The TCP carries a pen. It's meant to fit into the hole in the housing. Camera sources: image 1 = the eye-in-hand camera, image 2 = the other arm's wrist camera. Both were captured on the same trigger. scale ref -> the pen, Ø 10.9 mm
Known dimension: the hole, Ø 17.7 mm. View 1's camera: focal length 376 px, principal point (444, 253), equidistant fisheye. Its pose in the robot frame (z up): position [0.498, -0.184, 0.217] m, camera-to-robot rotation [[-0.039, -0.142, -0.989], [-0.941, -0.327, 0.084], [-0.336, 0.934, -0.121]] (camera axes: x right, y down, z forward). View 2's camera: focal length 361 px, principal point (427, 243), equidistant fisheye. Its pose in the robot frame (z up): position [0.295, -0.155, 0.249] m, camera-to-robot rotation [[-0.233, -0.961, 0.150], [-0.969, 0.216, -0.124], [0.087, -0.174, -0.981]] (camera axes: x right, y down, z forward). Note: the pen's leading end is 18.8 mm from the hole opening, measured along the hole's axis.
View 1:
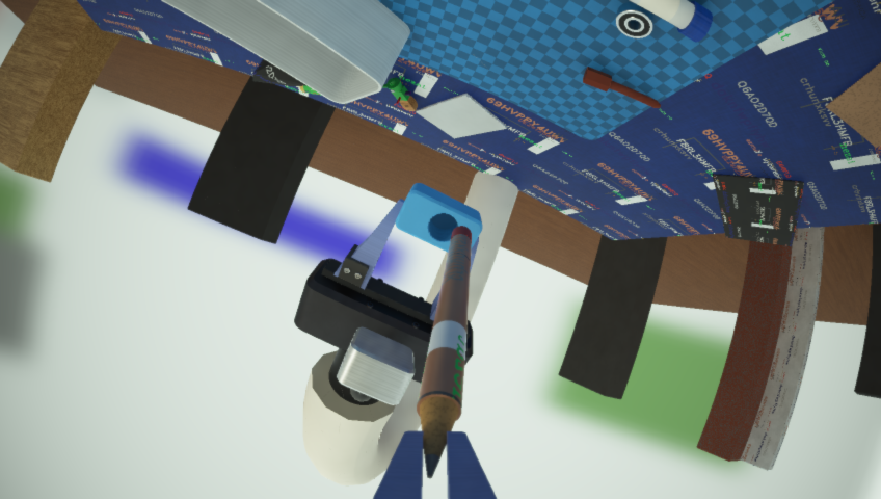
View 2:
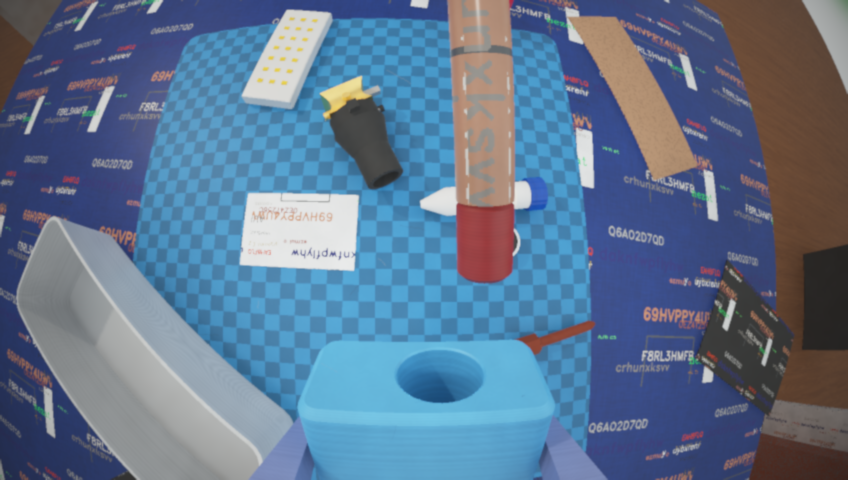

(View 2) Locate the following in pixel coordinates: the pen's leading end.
(484, 273)
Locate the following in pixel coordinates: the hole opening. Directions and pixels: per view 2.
(440, 372)
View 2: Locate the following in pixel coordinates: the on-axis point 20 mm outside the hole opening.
(442, 282)
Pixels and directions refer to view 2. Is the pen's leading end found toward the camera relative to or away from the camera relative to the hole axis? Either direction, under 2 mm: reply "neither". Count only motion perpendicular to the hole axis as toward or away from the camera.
Away
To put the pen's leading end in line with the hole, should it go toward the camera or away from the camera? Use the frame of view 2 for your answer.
Toward
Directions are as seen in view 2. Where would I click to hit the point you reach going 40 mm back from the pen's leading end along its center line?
(481, 62)
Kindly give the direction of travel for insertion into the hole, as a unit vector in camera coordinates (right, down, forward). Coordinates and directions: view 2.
[0.00, 0.95, 0.31]
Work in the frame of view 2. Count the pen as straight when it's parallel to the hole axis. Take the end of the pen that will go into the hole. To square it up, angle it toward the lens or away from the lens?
Toward the lens
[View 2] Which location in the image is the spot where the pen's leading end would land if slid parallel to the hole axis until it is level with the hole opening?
(479, 352)
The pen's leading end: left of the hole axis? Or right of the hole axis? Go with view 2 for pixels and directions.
Right
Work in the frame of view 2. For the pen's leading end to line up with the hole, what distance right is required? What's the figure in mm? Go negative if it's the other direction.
-7.9
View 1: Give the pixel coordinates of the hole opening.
(443, 227)
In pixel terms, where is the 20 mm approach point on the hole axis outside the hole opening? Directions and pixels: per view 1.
(441, 238)
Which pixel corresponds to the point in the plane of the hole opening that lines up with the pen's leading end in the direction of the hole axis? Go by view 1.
(461, 224)
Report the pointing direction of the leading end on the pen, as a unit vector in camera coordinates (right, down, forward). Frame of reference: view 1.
[0.08, -0.37, 0.93]
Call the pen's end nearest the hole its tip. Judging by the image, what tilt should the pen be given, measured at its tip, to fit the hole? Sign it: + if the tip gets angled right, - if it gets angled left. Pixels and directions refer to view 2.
-2°
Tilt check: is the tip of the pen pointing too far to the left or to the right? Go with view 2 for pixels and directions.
right
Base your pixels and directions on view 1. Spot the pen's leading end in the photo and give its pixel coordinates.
(461, 234)
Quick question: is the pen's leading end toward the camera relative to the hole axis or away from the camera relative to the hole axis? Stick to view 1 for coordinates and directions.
Toward
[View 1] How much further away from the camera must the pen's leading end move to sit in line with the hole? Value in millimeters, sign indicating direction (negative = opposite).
2.5
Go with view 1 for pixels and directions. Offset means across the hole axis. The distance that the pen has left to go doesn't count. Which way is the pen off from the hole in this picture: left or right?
right
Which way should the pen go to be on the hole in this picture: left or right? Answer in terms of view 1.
left
